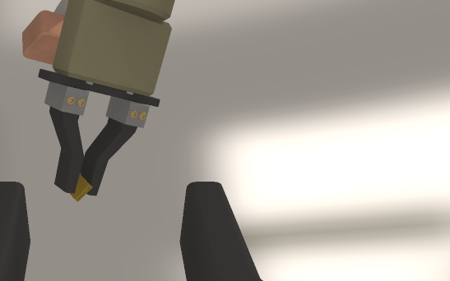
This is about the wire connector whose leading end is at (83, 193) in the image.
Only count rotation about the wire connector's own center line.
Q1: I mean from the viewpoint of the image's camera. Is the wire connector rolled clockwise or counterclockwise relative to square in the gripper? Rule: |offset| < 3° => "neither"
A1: Clockwise
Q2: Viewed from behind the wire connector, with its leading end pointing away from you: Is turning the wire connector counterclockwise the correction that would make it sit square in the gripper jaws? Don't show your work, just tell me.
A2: No
